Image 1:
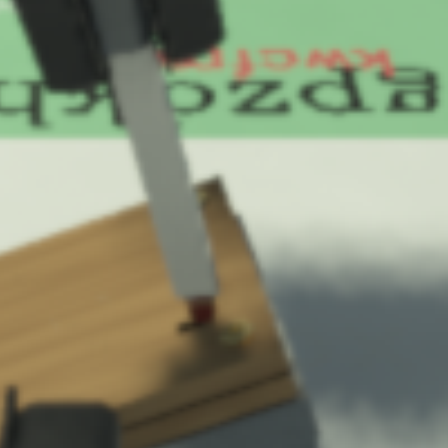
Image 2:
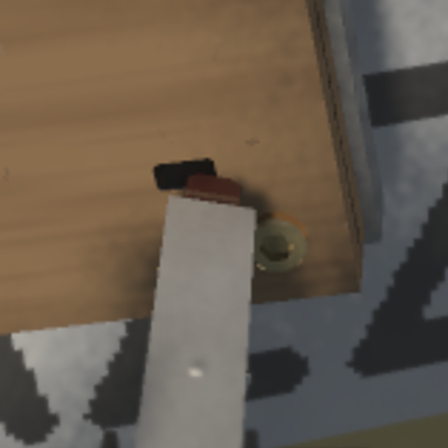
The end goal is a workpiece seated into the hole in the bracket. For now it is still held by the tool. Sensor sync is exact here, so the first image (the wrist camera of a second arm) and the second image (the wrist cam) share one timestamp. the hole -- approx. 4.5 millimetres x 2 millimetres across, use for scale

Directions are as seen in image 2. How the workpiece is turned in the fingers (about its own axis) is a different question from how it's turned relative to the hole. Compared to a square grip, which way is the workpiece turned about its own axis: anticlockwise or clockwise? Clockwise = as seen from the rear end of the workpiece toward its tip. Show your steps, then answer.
Across its tip, its midline runs from [195, 179] to [231, 185]
Square in the fingers, that would run from [195, 182] to [231, 181]
So it's rolled about 13° clockwise
Final answer: clockwise
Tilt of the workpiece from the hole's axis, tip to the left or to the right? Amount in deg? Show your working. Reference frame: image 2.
Tip at [213, 182]
30 mm back along its center line: [191, 409]
If it were straight, that would be at [167, 420]
The difference has a component of 20.9 px to the right
At about 16.22 px/mm, that's 20.9 / 16.22 = 1.3 mm
Its rear end leans asin(1.3 / 30) = 2° that way, so its tip points to the left
Final answer: left, 2 degrees
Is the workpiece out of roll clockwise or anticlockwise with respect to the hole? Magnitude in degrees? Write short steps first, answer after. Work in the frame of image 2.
Across its tip, its midline runs from [195, 179] to [231, 185]
Matched to the hole, that would run from [195, 184] to [231, 179]
So it's rolled about 20° clockwise
Final answer: clockwise, 20 degrees
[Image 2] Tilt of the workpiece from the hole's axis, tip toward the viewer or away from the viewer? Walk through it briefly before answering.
Tip at [213, 182]
30 mm back along its center line: [191, 409]
If it were straight, that would be at [167, 420]
The difference has a component of 15.7 px toward the viewer
At about 13.1 px/mm, that's 15.7 / 13.1 = 1.2 mm
Its rear end leans asin(1.2 / 30) = 2° that way, so its tip points away from the viewer
Final answer: away
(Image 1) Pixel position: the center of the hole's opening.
[191, 324]
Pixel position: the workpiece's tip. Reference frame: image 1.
[205, 319]
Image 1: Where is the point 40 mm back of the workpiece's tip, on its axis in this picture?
[137, 73]
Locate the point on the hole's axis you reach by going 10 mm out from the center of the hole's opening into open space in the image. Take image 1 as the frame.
[172, 271]
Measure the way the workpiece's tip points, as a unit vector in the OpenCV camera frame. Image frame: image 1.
[0.25, 0.70, 0.67]
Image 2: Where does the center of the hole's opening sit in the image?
[185, 174]
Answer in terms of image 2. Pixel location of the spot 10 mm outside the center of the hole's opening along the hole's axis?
[170, 244]
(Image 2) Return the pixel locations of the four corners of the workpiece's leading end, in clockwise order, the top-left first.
[196, 173], [232, 178], [230, 191], [194, 185]
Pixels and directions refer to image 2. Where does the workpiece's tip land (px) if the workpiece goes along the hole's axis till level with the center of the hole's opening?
[214, 178]
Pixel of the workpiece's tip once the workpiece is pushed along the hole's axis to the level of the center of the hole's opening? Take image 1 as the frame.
[206, 322]
